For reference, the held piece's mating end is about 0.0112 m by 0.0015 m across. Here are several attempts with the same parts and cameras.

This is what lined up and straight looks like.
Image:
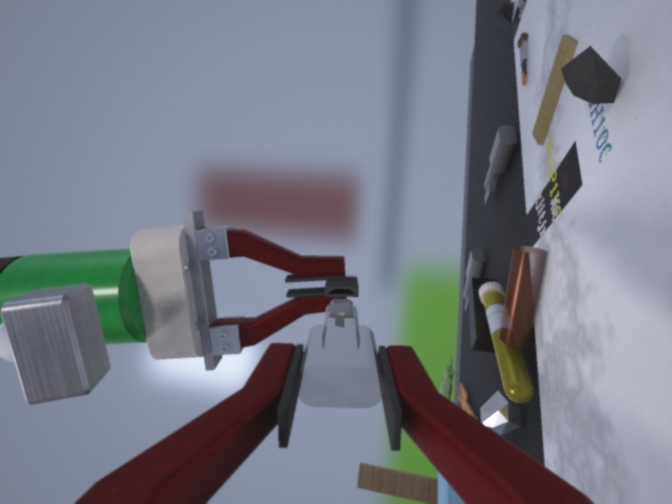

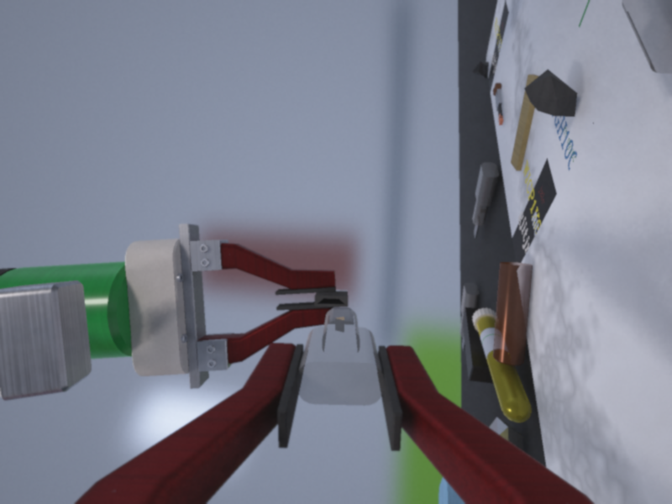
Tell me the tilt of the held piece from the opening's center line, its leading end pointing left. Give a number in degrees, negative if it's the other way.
0
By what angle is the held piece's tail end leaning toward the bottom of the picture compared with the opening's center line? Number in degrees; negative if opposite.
6
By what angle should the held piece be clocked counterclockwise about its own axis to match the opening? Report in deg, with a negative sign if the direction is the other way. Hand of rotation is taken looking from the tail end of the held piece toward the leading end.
0
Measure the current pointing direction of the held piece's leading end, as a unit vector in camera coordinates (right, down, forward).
[0.02, -0.12, 0.99]

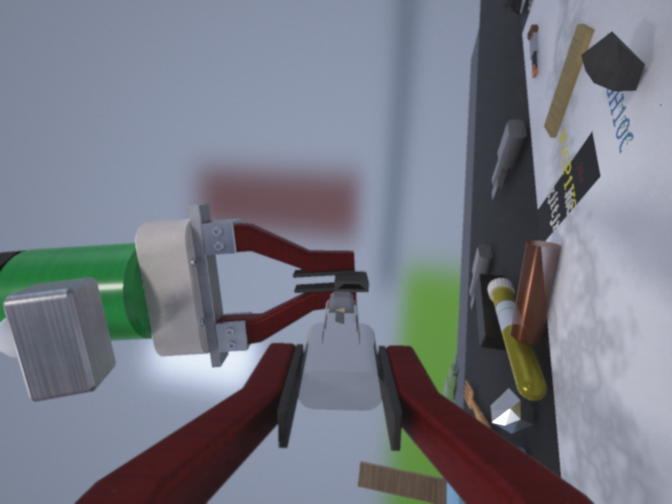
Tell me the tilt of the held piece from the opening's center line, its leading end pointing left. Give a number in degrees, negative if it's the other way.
0
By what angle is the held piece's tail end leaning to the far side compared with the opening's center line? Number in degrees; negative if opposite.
4
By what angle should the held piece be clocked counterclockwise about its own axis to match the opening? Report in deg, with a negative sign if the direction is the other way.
0
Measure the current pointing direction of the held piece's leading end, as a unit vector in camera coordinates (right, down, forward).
[0.02, -0.26, 0.97]

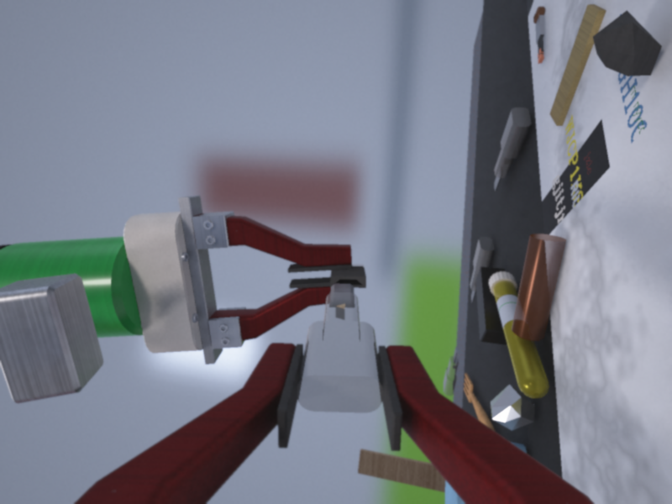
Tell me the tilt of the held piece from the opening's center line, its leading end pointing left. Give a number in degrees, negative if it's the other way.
0
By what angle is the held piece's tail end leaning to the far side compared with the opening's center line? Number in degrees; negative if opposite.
6
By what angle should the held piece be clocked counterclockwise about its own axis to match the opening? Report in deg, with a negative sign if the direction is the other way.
0
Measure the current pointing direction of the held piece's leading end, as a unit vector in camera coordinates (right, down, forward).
[0.03, -0.33, 0.94]

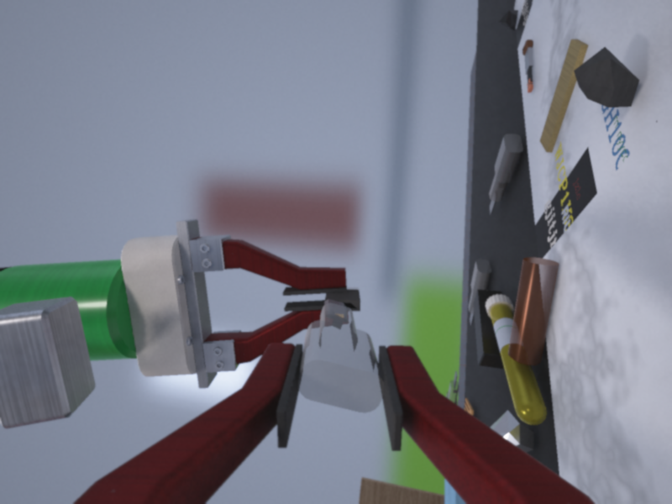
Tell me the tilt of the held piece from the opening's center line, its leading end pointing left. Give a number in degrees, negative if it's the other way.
3
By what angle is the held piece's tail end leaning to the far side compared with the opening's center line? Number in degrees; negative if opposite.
0
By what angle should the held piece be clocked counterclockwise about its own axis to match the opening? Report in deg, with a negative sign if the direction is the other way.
15
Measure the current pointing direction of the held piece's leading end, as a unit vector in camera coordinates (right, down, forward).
[-0.02, -0.18, 0.98]

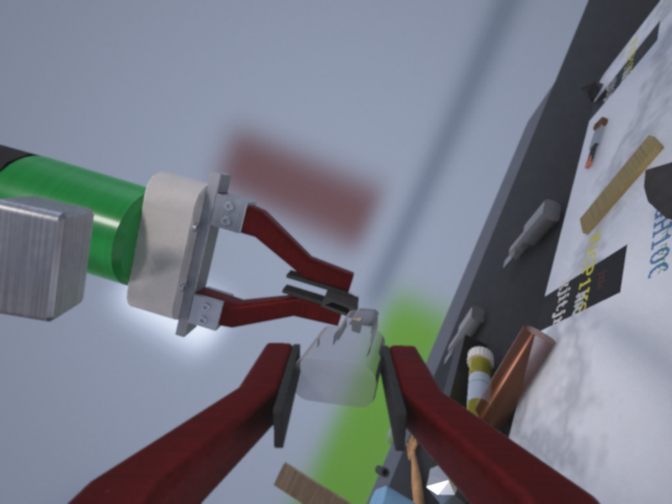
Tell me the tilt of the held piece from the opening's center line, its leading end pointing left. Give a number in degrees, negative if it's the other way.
-8
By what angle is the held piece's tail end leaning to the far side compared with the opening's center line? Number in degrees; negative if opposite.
-2
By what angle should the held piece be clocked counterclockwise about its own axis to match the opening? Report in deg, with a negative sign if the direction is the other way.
-20
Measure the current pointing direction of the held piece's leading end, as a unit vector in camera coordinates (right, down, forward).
[0.22, -0.11, 0.97]

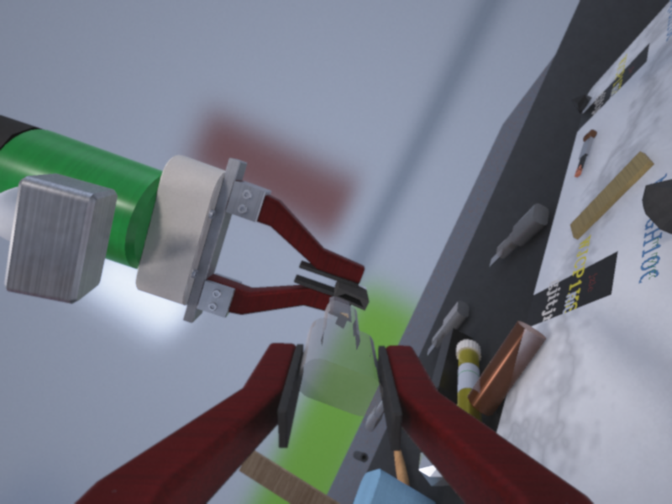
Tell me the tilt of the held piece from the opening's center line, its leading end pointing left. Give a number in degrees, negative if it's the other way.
0
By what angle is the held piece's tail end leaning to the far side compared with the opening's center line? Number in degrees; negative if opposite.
0
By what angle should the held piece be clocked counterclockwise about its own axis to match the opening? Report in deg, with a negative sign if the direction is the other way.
-2
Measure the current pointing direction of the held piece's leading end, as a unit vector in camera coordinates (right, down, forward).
[0.02, -0.20, 0.98]

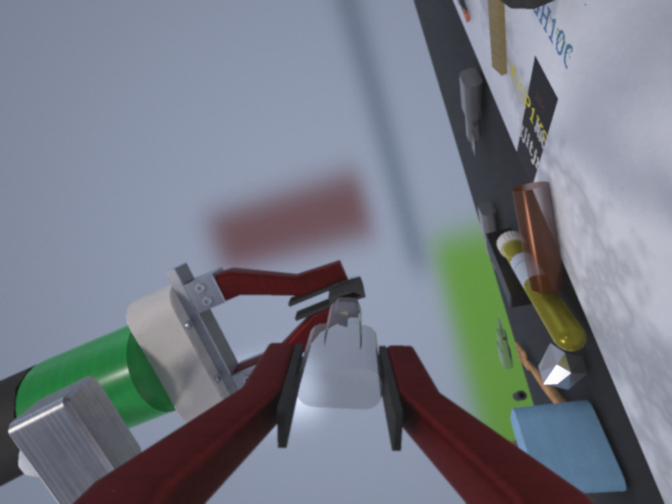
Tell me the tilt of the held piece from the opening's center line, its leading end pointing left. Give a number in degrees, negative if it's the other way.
-2
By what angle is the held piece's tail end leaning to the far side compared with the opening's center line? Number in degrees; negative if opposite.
1
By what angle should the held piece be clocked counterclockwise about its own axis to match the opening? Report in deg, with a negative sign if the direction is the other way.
20
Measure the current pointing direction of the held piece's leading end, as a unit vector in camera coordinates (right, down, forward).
[0.06, -0.21, 0.98]
